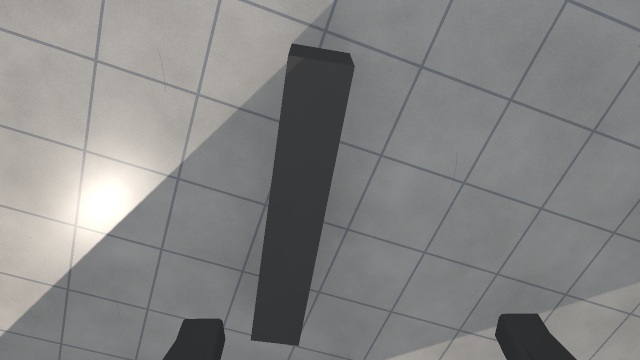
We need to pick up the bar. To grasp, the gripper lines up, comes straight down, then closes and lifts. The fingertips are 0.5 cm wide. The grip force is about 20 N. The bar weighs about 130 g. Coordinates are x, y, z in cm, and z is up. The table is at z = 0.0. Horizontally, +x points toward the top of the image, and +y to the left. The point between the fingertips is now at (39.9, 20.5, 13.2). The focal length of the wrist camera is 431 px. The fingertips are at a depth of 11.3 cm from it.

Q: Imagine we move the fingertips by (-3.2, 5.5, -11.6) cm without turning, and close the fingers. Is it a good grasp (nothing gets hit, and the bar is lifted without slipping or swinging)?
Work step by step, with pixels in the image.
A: Open fingertips: (168, 209) and (301, 206)
Their height above the table: 1.5 cm
Way in: a finger hits the bar at (303, 228).
Answer: No

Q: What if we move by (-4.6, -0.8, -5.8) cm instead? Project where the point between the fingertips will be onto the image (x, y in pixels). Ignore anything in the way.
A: (362, 305)

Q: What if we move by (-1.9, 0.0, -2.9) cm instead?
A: (350, 304)

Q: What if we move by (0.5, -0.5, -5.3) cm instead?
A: (362, 207)

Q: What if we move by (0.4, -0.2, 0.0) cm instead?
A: (367, 315)
